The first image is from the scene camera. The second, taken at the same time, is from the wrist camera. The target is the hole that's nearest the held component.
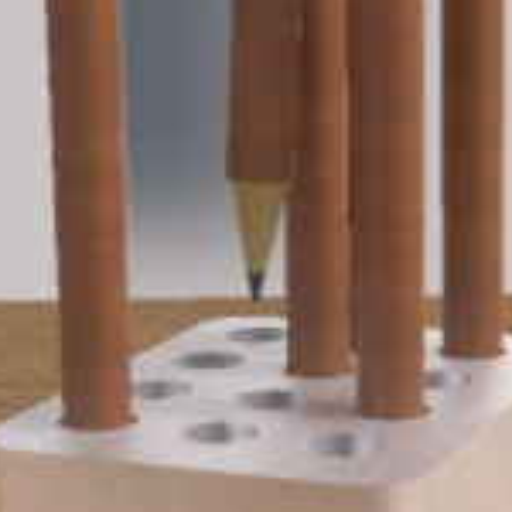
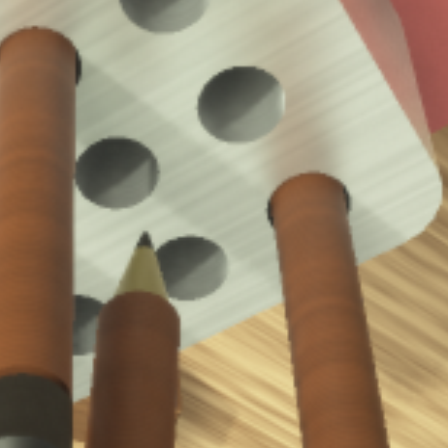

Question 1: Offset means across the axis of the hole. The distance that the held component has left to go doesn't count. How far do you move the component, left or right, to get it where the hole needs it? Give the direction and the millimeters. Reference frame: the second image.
3 mm left
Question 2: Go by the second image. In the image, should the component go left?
Yes
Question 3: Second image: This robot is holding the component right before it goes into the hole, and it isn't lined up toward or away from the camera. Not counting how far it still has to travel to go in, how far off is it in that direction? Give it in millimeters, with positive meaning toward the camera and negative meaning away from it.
+1 mm
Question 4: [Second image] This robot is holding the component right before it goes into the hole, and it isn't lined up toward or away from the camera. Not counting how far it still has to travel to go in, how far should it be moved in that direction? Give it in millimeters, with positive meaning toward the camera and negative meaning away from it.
-1 mm
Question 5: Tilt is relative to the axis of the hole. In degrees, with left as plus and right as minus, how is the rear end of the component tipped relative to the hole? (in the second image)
+3.9°
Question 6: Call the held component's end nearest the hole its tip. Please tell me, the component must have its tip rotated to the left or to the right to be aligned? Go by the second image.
To the left.
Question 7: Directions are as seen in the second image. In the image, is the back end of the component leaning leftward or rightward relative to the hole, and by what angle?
Leftward, 3.9°
